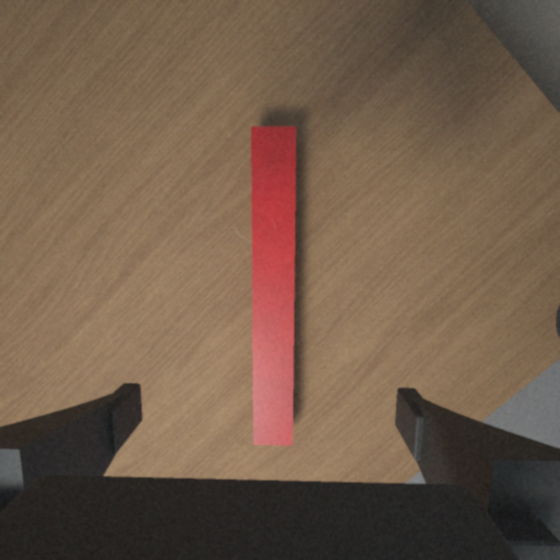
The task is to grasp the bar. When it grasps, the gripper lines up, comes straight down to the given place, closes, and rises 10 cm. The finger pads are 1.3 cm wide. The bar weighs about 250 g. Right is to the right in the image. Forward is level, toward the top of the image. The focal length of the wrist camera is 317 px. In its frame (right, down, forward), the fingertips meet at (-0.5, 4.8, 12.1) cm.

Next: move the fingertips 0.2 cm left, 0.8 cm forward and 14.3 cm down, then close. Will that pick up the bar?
No.
